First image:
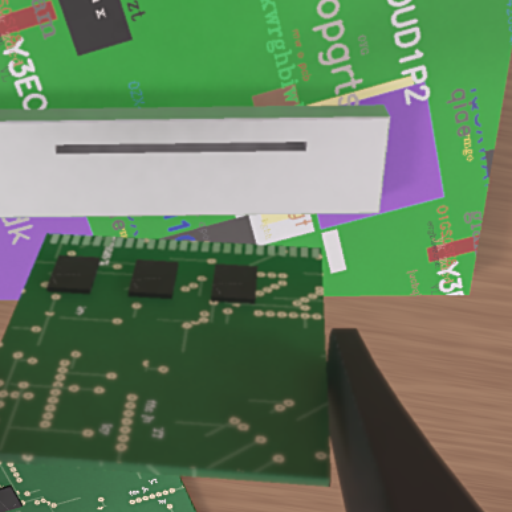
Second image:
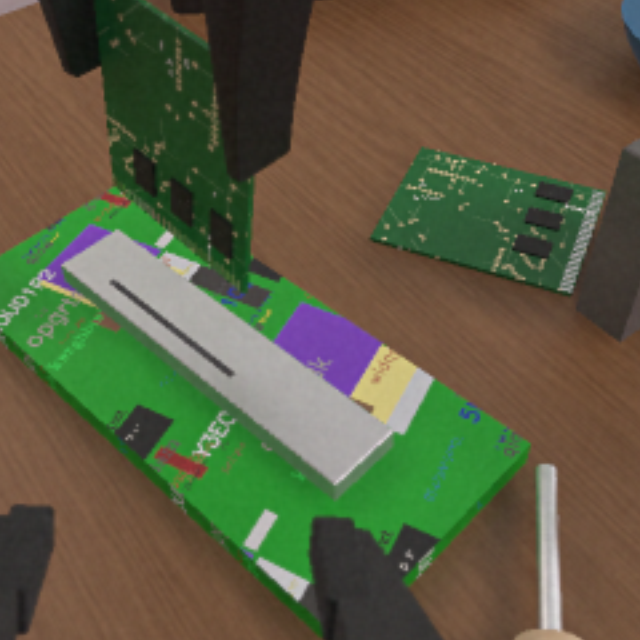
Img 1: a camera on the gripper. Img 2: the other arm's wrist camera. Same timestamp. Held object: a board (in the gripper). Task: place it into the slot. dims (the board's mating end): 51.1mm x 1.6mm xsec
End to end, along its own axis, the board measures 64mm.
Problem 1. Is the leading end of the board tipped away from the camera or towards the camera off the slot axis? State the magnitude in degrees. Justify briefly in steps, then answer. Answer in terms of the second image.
If it were straight, the board would be seen about 48° from end-on
It's seen about 43° from end-on
Its back end leans 48 - 43 = 5° towards the camera, so its leading end points away from the camera
Final answer: away, 5 deg
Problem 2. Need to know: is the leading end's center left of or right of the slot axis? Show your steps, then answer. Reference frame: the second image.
Leading end at [177, 236], slot at [169, 325]
Gap along the axis ≈ 28.9 mm
Pushed straight in, it lands at [189, 312]
Its miss has a component of 22.0 px right
Scale that way ≈ 3.62 px/mm
Offset = 22.0 / 3.62 = 6.1 mm
Final answer: right
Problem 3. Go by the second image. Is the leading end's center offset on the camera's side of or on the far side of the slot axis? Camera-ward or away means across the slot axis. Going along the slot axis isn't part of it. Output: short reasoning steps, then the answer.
The second image: leading end at [177, 236], slot at [169, 325]
The first image: leading end at [182, 243], slot at [180, 147]
Let g be the gap along the axis, d the offset away from the second image's camera, and s the offset to the right in the second image
s ≈ 6.1 mm
In the second image it looks 22.2 mm out along the axis: 0.68 g + 0.73 d - 0.01 s = 22.2
In the first image it looks -0.8 mm across the axis (right is positive): 0.79 d - 0.61 s = -0.8
Solving: g = 28.8 mm, d = 3.7 mm
Final answer: far side
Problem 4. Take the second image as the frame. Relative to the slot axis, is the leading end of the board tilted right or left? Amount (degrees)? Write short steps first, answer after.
Leading end at [177, 236]
50 mm back along its center line: [172, 76]
If it were straight, that would be at [152, 67]
The difference has a component of 18.3 px right
At about 4.62 px/mm, that's 18.3 / 4.62 = 4.0 mm
Its back end leans asin(4.0 / 50) = 5° that way, so its leading end points left
Final answer: left, 5 deg
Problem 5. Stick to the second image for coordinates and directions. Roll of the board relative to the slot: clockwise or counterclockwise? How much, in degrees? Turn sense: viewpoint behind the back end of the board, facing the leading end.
clockwise, 1 deg
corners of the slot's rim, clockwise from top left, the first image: [55, 144], [306, 141], [305, 151], [56, 154]
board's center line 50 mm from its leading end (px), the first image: [151, 406]
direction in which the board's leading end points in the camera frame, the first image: [0.11, -0.55, 0.83]
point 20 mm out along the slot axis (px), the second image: [160, 274]
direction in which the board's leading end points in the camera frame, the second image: [-0.05, 0.64, 0.77]
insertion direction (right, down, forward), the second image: [0.04, 0.69, 0.72]
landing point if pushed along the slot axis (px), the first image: [178, 179]
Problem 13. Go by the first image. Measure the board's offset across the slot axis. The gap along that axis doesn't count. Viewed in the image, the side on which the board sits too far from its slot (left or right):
Left
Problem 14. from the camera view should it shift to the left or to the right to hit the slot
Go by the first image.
to the right
